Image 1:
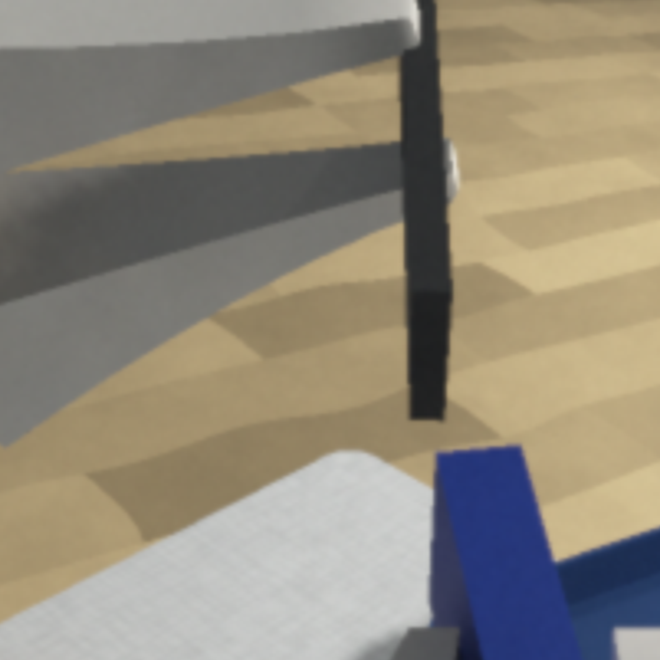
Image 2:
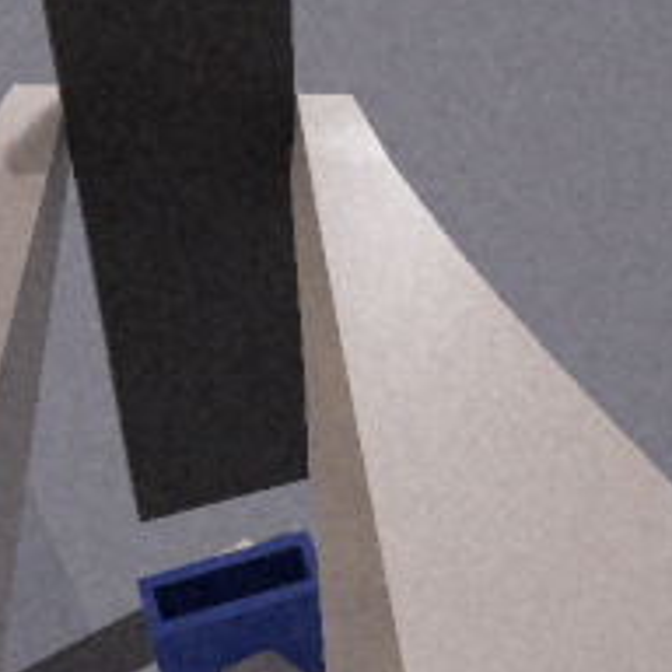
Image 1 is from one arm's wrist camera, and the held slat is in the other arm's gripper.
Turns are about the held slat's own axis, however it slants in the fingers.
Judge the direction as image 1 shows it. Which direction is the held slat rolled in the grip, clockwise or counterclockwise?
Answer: Clockwise
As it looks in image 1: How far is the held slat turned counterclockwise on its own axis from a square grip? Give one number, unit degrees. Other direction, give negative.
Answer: -16
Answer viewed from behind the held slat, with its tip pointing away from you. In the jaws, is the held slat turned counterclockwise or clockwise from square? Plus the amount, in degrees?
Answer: 16° counterclockwise
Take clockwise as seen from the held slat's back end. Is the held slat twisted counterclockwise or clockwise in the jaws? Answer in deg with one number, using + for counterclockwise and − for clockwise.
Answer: 16
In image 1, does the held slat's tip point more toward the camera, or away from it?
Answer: Toward
